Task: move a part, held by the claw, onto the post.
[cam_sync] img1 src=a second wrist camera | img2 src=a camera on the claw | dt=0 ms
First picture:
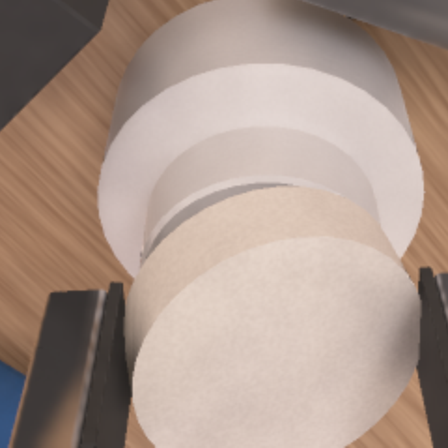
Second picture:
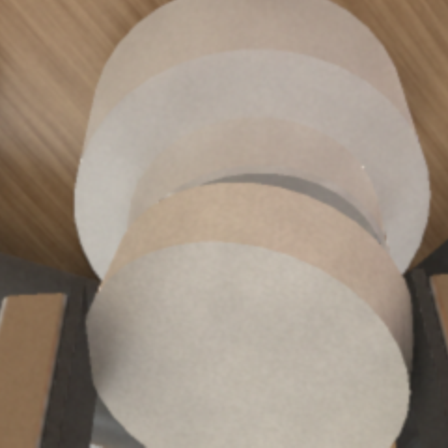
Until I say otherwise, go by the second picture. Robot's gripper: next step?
Tilt the part's tail end 13.2° right and 2.6° to the near side, pivoting on its leading end. Then slide it straight on.
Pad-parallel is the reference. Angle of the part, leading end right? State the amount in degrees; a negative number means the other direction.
13.1
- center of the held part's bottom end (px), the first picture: (263, 304)
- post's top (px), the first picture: (264, 278)
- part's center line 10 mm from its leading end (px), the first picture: (279, 349)
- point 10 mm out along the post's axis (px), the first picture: (265, 324)
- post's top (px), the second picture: (257, 283)
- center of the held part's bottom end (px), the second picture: (259, 306)
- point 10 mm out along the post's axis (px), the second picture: (259, 330)
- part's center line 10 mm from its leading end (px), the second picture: (246, 358)
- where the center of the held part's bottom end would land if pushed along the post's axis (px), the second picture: (258, 281)
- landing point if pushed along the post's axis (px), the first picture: (263, 280)
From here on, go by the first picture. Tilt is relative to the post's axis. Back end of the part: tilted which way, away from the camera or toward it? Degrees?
Toward the camera, 2.9°
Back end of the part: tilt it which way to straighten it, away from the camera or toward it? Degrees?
Away from the camera, 2.9°
